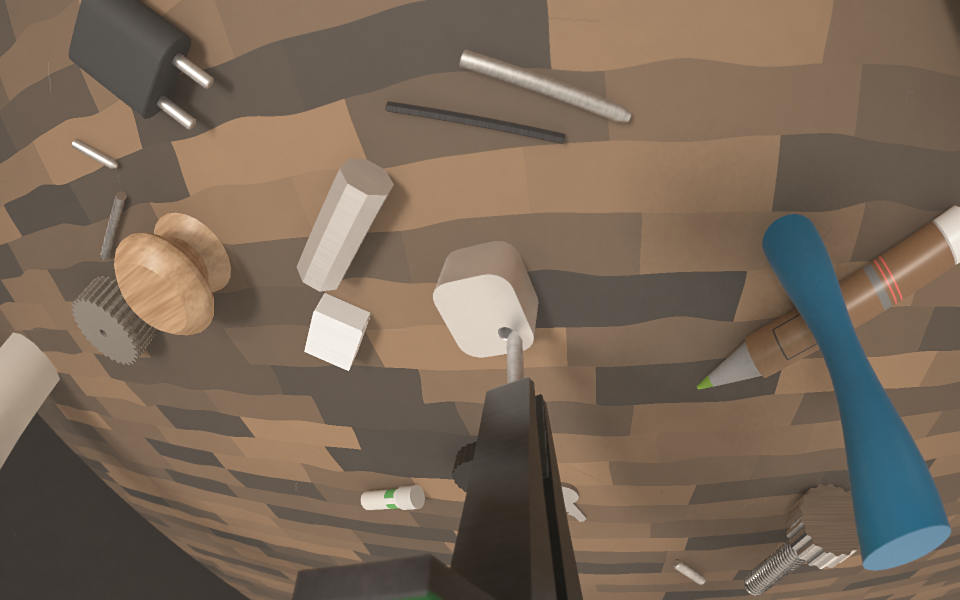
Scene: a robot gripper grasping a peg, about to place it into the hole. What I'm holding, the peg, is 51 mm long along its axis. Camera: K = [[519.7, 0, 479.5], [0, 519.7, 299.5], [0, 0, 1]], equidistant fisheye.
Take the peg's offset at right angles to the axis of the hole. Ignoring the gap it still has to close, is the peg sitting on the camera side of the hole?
Yes
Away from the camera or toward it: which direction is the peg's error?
Toward the camera.
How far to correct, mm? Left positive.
3.0 mm
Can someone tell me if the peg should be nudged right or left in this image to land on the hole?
It should be nudged left.
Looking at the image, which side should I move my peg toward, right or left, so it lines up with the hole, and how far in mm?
Left, 3.0 mm
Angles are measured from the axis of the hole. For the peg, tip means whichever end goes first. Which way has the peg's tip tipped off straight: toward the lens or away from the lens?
Away from the lens, by 4°.
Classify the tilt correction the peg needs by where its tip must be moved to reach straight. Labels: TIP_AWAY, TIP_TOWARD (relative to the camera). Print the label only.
TIP_TOWARD
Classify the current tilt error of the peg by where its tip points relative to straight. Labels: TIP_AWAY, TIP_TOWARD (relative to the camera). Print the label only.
TIP_AWAY
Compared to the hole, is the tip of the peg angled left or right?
Left.
